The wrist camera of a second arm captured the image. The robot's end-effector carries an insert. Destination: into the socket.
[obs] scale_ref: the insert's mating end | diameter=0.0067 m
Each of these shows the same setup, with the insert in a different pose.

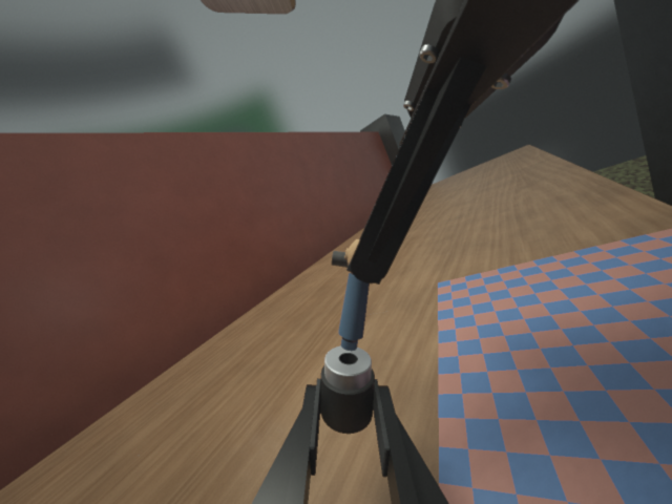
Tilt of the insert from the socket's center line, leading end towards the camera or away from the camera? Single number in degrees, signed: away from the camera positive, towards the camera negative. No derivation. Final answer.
-7
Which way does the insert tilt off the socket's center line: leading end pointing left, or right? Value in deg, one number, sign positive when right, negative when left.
-6

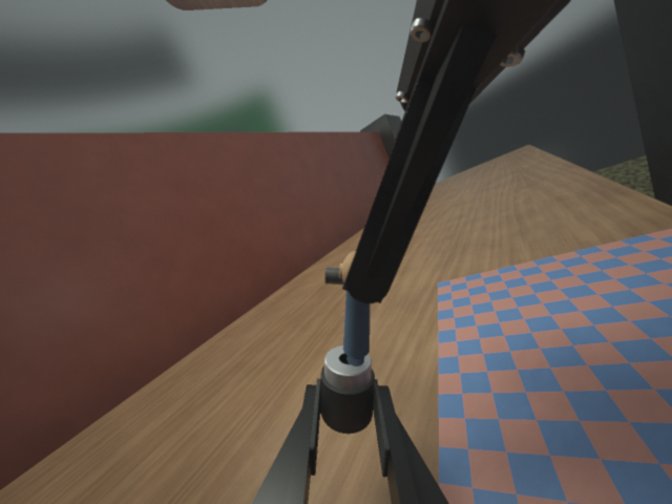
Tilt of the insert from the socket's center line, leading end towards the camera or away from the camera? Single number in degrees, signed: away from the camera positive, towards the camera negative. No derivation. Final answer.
5
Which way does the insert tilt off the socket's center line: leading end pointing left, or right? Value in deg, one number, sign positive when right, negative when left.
0

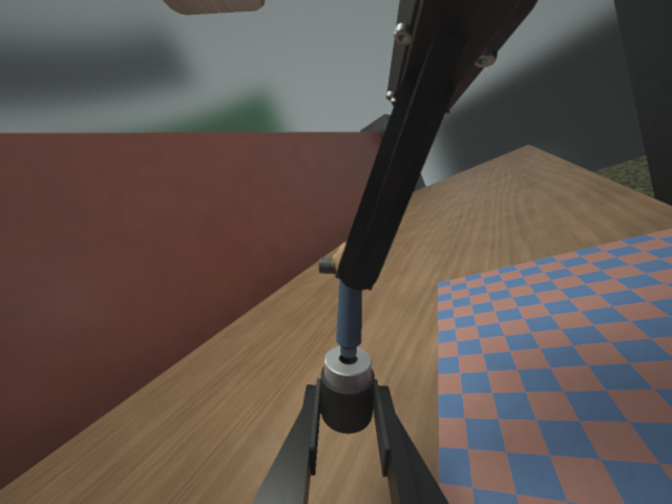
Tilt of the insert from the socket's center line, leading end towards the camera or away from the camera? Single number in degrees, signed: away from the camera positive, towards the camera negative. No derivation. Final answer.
0
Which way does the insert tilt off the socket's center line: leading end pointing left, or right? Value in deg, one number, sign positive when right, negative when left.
0
